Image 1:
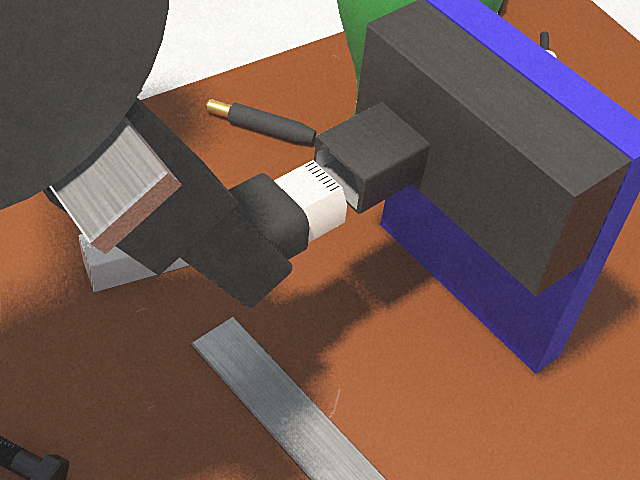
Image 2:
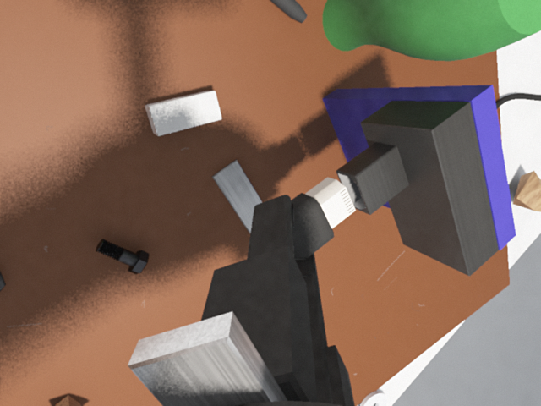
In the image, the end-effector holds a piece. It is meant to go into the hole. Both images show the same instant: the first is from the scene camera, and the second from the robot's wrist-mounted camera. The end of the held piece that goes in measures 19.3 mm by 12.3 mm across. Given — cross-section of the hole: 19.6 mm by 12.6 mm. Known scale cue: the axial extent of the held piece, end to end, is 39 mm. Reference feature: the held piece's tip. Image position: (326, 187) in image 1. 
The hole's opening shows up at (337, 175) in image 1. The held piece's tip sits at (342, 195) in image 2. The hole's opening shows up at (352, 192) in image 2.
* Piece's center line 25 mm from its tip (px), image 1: (258, 224)
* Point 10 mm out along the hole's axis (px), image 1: (310, 190)
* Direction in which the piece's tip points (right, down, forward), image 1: [0.78, -0.44, 0.45]
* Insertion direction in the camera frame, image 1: [0.78, -0.45, 0.44]
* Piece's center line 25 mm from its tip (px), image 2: (302, 226)
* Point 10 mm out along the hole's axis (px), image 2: (336, 204)
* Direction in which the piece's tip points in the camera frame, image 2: [0.79, -0.57, 0.24]
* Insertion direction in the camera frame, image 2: [0.80, -0.56, 0.23]
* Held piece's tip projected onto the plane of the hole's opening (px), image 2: (348, 191)
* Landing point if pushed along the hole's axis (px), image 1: (336, 182)
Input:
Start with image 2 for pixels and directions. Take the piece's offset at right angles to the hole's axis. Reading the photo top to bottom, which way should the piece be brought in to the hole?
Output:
Toward the bottom
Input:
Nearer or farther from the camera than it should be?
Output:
farther
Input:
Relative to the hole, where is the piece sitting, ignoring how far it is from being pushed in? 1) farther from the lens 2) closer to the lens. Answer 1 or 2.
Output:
1
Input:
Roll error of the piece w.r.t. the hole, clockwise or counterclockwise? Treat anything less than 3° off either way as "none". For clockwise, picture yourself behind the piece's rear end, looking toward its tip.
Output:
none
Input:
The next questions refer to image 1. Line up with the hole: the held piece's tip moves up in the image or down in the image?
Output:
Up
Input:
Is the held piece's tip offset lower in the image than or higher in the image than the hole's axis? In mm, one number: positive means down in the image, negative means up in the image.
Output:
1.7
